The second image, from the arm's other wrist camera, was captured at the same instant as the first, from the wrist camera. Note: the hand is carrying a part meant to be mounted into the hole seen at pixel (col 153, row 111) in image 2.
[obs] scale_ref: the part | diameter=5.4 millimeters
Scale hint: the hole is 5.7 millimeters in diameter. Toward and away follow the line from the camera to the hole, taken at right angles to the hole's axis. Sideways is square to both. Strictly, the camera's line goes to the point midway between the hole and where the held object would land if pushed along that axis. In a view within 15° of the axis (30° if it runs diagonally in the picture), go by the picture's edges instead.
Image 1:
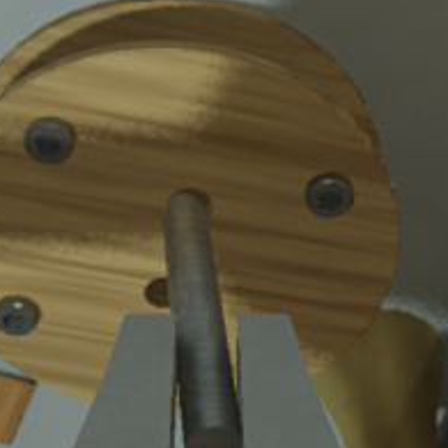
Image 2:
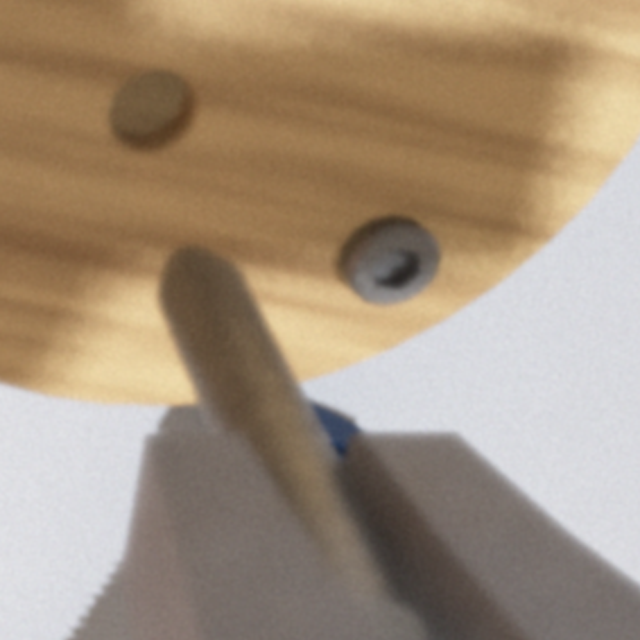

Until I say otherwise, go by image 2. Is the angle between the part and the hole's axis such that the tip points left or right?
right
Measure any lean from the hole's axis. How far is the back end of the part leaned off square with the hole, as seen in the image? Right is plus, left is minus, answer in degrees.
-4°
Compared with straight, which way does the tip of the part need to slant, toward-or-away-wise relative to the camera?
Toward the camera
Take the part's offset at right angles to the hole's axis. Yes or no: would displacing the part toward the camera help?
Yes
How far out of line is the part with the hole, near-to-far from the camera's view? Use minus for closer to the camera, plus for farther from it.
+6 mm
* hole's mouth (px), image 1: (190, 207)
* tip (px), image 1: (182, 203)
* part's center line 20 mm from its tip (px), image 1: (198, 323)
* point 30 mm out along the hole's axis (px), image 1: (185, 384)
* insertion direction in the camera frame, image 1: [0.00, -0.49, 0.87]
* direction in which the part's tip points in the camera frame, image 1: [-0.10, -0.49, 0.87]
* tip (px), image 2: (189, 267)
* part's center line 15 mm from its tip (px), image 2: (250, 399)
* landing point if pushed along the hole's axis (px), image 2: (148, 205)
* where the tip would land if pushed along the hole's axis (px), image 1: (184, 163)
